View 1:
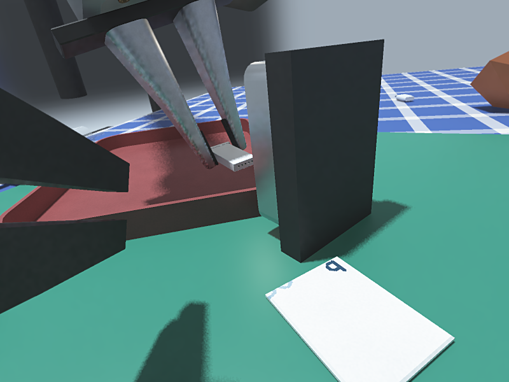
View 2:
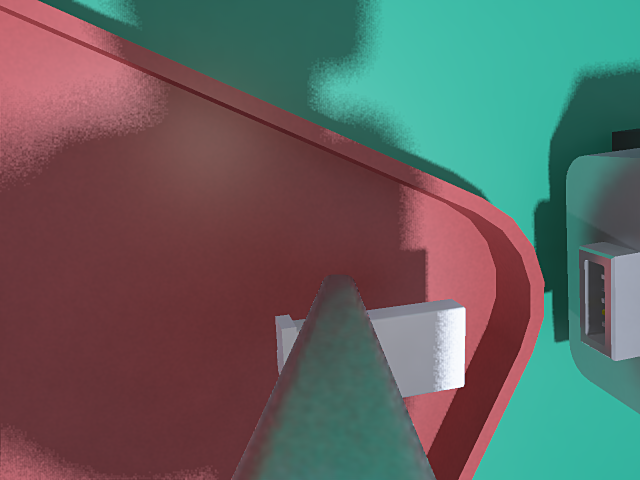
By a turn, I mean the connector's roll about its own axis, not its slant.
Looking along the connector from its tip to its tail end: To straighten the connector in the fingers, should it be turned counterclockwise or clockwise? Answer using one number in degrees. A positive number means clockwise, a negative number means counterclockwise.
-11

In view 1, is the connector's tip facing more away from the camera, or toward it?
toward

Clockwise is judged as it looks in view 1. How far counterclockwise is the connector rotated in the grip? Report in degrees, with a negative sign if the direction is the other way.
-11

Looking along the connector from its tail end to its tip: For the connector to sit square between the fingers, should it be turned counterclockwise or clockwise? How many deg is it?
clockwise, 11 degrees
